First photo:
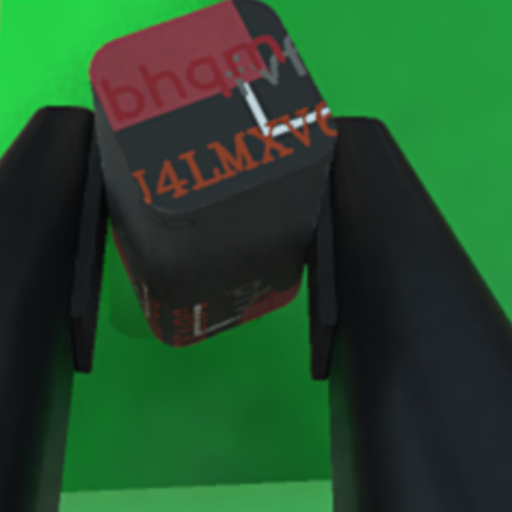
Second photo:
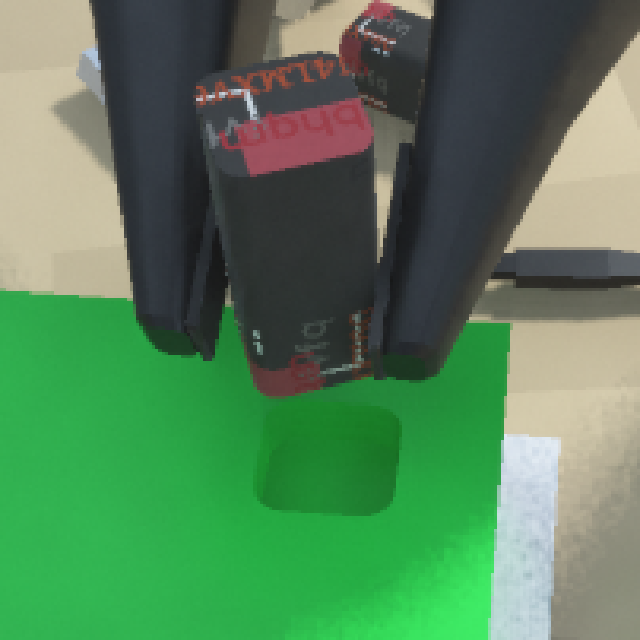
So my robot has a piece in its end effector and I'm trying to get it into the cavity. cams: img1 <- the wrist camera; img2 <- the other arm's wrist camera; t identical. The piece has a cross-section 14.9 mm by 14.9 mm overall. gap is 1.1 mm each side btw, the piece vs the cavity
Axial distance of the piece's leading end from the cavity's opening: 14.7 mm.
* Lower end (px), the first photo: (206,256)
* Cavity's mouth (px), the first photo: (184,258)
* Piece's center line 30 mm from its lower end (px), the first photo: (211,104)
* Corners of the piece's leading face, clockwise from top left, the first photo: (103,217), (246,162), (311,295), (162,357)
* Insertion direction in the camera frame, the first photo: [-0.03, 0.45, 0.89]
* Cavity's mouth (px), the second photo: (328,456)
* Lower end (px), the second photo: (308,339)
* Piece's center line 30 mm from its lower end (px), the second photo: (283,119)
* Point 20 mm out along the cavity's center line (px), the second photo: (319,340)
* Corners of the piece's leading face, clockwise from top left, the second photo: (230,306), (355,277), (389,372), (259,403)
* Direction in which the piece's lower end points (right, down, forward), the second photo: [0.04, 0.47, 0.88]
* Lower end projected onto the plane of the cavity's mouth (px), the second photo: (316,423)
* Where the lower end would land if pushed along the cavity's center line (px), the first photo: (206,303)
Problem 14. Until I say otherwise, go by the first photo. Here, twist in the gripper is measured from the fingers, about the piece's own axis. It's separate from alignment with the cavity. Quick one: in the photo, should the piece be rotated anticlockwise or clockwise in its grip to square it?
It should be rotated clockwise in its grip.
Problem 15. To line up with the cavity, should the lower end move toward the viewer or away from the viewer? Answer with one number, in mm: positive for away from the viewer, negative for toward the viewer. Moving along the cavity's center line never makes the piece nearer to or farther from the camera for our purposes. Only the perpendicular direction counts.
5
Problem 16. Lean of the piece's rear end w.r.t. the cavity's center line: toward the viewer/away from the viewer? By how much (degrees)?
Away, 1°
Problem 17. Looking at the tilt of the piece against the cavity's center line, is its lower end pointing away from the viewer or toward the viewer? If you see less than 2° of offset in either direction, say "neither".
neither
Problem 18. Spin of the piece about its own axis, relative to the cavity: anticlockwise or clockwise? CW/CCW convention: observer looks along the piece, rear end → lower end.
Anticlockwise
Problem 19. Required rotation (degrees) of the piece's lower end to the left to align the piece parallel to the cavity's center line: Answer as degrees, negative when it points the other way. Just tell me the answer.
-1
